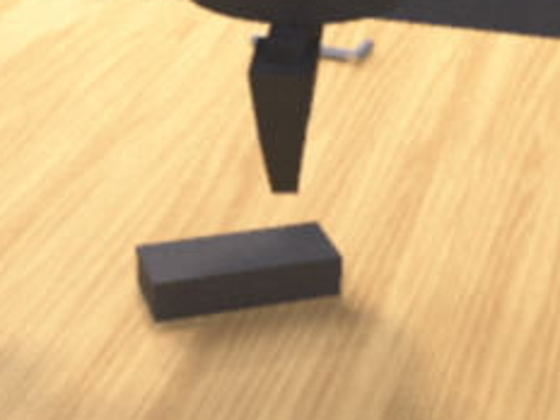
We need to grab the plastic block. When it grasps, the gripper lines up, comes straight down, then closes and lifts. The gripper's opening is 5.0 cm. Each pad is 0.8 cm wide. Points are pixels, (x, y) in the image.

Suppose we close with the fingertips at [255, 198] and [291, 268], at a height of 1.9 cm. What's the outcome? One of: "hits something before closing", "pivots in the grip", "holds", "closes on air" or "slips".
closes on air
